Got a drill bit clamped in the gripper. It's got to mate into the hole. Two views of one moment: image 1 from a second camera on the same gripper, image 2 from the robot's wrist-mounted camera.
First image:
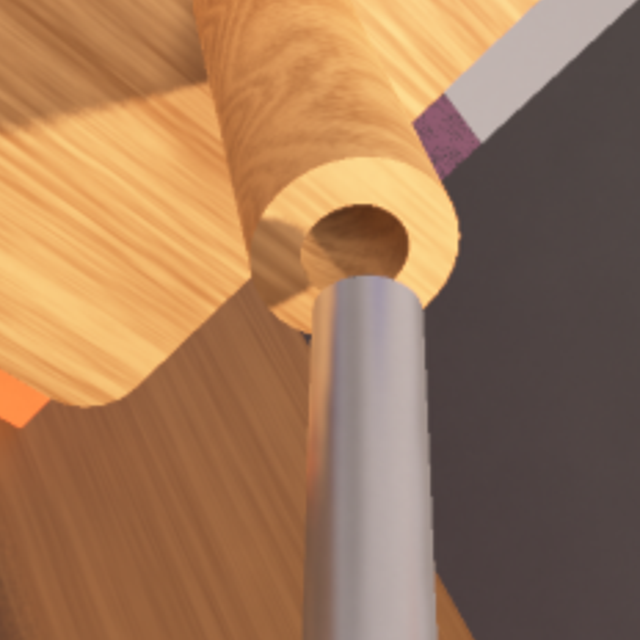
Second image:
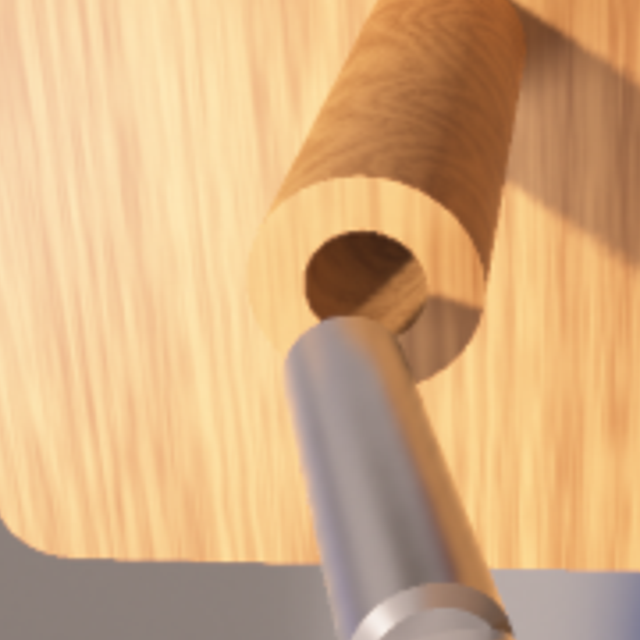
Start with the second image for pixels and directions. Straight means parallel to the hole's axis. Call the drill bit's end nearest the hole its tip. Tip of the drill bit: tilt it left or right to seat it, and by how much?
Right by 15°
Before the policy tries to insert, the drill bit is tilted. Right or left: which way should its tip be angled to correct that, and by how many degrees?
Right, 15 degrees
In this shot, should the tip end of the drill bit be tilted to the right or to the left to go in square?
It should be tilted to the right.
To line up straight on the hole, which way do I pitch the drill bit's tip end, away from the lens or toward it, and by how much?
Toward the lens, 8°
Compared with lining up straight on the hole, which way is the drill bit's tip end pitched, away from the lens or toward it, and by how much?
Away from the lens, 8°
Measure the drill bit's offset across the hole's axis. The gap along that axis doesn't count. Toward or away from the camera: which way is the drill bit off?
Away from the camera
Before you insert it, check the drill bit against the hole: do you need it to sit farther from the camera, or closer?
Closer
